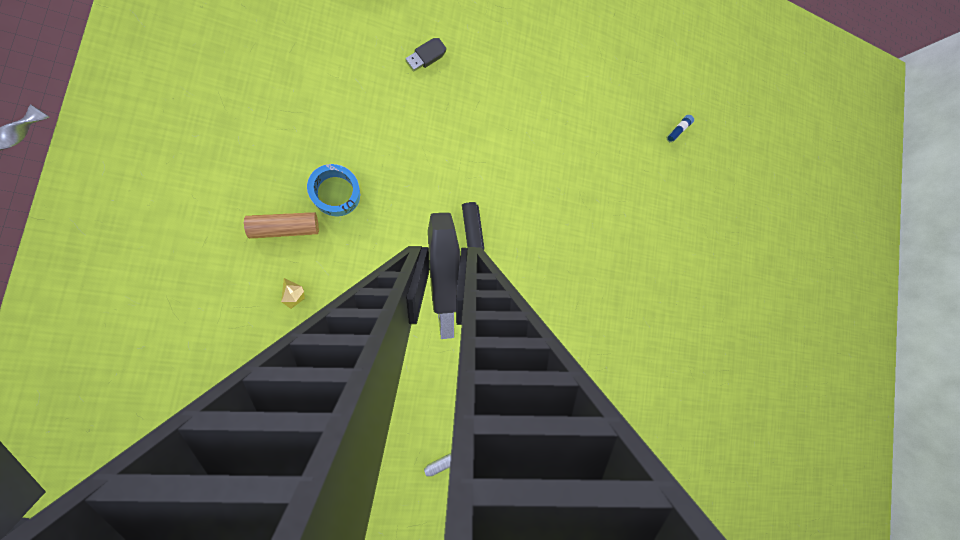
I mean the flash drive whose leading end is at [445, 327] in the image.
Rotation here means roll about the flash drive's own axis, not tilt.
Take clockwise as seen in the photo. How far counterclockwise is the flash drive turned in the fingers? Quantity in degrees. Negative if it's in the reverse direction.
10
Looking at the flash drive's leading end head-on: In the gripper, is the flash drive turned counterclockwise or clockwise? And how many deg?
clockwise, 10 deg
